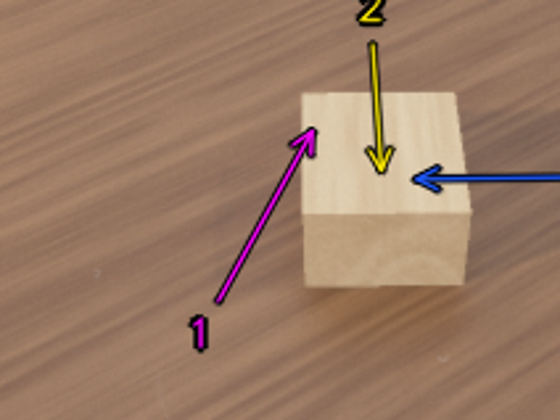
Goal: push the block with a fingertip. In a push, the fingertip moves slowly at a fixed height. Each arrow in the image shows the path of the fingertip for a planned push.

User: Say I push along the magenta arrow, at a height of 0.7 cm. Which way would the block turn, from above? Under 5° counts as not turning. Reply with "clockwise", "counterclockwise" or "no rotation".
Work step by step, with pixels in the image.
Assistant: The push goes from (218, 301) to (312, 131).
In the image, it goes mostly up.
The center of mass is at (381, 187).
The push's line passes left of the center of mass.
Pushing up, left of the center of mass, turns it clockwise.
Answer: clockwise
